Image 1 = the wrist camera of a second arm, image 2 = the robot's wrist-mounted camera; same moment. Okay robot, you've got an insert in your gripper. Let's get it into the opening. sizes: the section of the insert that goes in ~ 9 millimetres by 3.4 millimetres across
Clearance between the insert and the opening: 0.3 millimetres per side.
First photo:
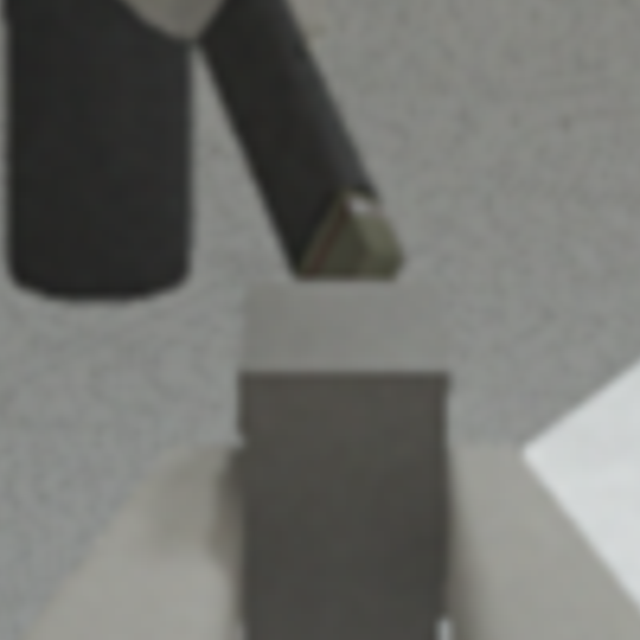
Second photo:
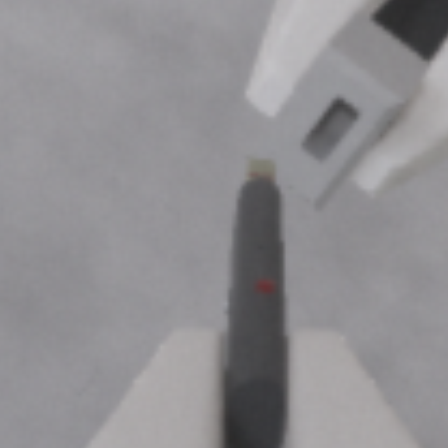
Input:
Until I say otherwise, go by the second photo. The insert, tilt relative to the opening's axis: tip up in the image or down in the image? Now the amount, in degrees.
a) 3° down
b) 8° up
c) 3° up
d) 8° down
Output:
a
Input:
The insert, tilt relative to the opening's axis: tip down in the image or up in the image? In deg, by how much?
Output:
3° down
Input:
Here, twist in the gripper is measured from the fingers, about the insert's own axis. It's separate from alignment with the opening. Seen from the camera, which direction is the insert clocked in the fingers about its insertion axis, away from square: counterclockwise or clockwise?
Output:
clockwise
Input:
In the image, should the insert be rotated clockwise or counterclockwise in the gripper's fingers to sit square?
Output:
counterclockwise
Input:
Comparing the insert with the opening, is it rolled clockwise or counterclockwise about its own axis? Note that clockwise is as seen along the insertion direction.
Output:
Counterclockwise
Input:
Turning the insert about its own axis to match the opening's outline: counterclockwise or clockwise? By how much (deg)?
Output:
25° clockwise
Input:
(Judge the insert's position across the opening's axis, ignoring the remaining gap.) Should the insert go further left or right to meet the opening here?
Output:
right
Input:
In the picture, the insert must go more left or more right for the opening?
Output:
More right
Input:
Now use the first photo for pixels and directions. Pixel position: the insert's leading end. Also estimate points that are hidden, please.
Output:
[363, 301]
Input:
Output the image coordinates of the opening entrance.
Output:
[331, 399]
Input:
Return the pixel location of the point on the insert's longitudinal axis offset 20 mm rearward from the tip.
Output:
[302, 163]
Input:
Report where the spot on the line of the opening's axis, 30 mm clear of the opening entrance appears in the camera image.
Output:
[333, 240]
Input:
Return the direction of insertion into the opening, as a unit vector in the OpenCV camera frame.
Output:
[0.00, 0.36, -0.93]
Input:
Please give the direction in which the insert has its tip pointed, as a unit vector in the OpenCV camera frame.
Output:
[0.24, 0.55, -0.80]
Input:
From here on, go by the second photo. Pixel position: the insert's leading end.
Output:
[256, 191]
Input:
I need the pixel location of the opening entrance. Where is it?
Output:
[330, 129]
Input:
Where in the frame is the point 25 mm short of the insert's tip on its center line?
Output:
[256, 274]
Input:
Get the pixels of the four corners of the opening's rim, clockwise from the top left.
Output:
[337, 94], [361, 113], [323, 164], [299, 146]
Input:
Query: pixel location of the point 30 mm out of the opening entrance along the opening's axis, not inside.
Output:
[256, 221]
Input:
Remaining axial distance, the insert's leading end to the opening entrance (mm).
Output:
21.6 mm
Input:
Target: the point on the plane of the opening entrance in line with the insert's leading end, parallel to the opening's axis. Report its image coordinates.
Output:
[309, 128]
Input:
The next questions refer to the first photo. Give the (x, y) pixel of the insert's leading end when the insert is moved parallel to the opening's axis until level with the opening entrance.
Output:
[365, 422]
